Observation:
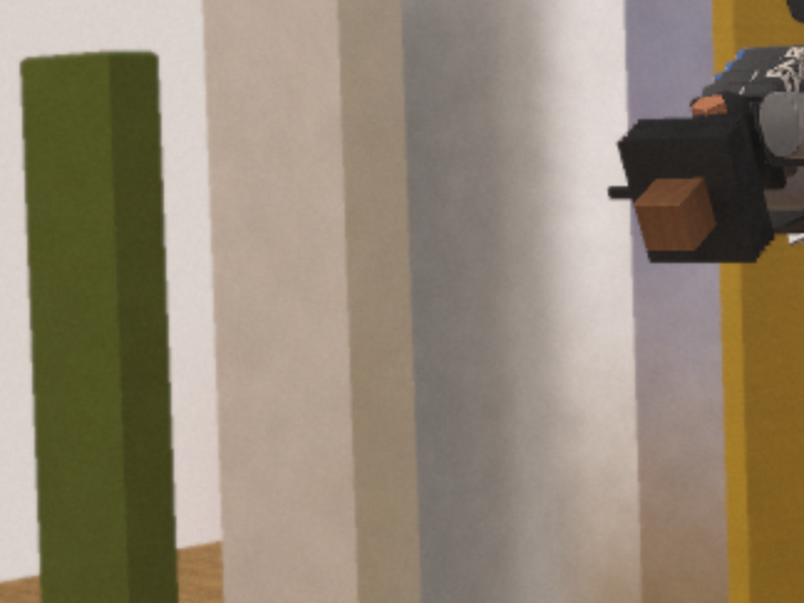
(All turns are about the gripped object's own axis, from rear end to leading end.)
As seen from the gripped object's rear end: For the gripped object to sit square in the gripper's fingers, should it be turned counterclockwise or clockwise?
clockwise
